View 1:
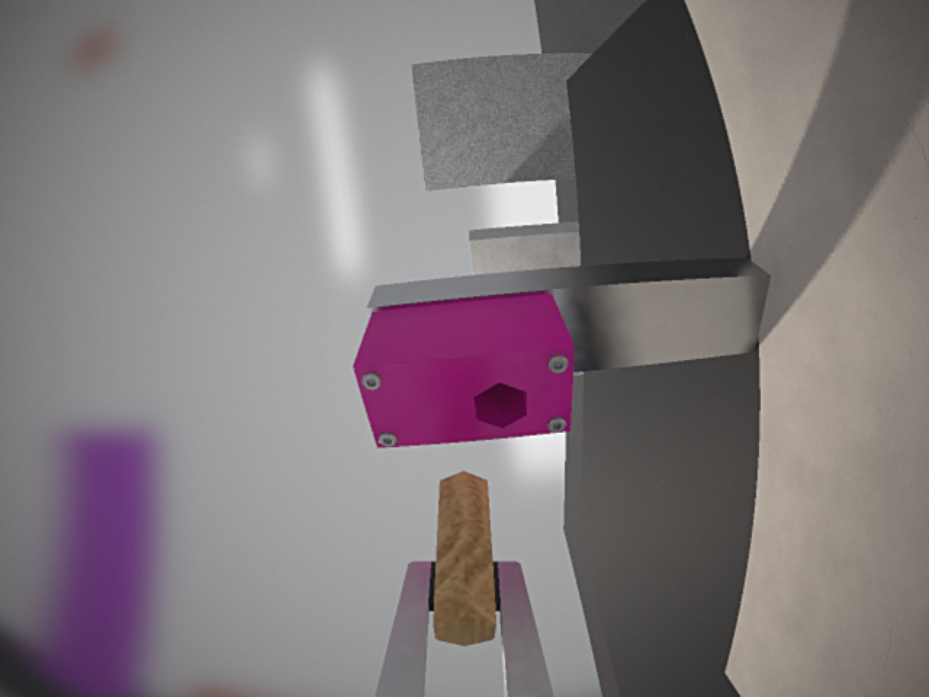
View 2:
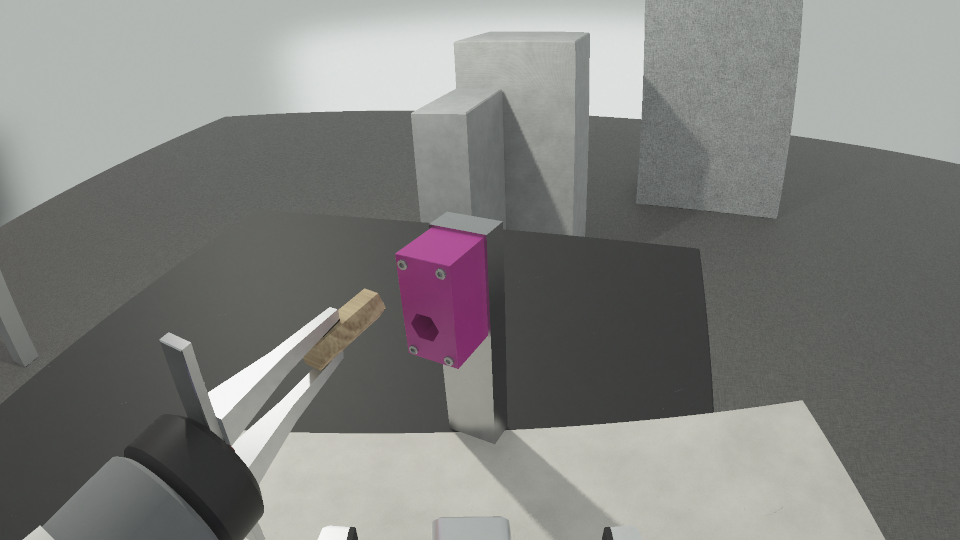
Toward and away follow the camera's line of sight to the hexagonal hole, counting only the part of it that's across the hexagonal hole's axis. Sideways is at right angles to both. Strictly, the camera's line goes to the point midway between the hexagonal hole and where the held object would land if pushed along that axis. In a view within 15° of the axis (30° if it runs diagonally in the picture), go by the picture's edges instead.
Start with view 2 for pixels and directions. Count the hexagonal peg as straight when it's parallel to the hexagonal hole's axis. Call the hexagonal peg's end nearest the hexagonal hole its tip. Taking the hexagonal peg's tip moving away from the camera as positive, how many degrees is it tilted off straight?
2.0°

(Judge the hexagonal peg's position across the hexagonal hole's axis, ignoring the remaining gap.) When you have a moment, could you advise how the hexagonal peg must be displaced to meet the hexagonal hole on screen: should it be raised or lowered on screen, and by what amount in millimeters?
Lowered, 32 mm

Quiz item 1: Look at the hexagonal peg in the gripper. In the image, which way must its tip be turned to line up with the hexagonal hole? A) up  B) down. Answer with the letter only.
B

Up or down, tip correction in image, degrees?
Down 1.9°

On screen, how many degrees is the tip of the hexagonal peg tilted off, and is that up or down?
1.9°, up

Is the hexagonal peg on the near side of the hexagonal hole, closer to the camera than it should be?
No

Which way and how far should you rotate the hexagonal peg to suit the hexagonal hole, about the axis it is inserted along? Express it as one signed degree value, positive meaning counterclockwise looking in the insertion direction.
+6.0°

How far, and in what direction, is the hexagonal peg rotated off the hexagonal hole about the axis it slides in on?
6.0 degrees clockwise
